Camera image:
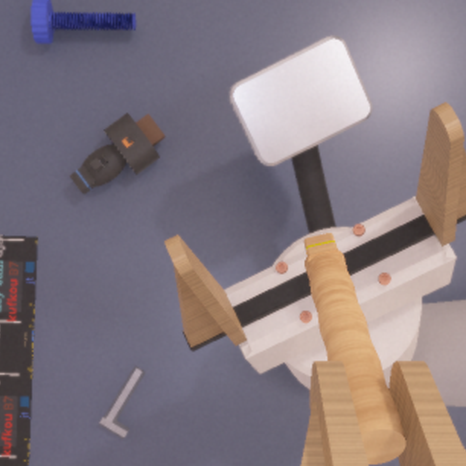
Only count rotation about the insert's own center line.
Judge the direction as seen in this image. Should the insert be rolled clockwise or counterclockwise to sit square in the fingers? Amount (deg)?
clockwise, 13.9 degrees
